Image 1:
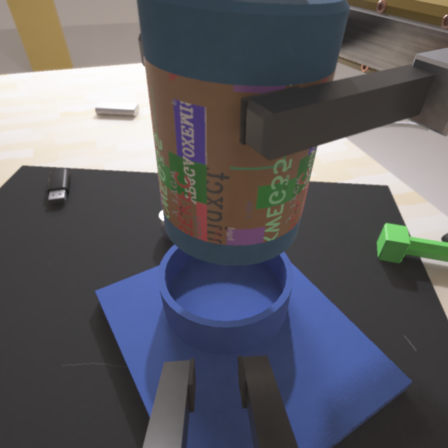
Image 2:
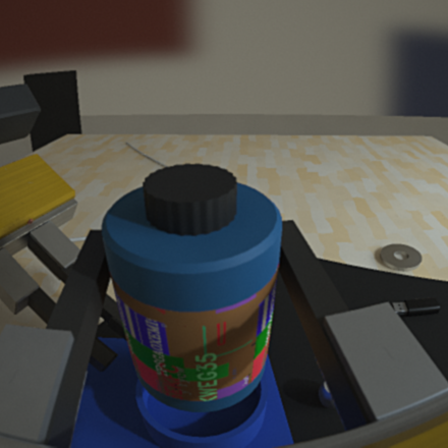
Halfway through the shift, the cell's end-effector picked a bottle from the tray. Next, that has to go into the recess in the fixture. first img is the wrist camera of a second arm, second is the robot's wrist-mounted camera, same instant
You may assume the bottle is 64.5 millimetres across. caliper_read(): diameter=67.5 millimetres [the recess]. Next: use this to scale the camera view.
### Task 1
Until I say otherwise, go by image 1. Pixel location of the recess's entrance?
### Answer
(226, 270)

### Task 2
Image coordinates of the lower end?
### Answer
(231, 222)

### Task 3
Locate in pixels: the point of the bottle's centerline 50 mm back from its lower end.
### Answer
(237, 118)

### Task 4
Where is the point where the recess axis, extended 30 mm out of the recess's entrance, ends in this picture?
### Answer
(225, 228)

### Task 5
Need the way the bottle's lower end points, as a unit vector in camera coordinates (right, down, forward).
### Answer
[-0.06, 0.71, 0.71]

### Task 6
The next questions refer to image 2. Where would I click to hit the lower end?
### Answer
(200, 360)

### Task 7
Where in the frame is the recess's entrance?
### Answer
(201, 387)

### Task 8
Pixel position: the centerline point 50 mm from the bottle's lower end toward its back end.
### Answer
(195, 291)

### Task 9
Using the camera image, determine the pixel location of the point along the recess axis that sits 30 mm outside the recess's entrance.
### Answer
(198, 357)

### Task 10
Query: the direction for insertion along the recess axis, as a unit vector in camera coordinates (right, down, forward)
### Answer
[0.02, 0.97, 0.25]

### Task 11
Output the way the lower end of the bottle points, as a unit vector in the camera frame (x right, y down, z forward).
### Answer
[0.01, 0.96, 0.29]

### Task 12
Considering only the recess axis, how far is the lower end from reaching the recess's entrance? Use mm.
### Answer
31.9 mm

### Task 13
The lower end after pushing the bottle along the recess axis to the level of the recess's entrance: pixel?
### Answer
(202, 392)

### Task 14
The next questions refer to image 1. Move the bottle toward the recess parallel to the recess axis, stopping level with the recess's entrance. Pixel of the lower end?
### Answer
(231, 267)

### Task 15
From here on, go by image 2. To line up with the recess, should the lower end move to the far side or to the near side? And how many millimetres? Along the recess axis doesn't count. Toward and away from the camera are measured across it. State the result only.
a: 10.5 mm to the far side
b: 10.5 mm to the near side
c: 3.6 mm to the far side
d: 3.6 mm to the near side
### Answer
c

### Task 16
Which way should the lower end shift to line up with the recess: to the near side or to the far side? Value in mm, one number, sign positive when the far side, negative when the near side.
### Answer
+3.6

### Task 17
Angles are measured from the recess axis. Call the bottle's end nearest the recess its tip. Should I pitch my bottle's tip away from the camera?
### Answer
No.

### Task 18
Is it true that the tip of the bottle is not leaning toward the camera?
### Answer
Yes
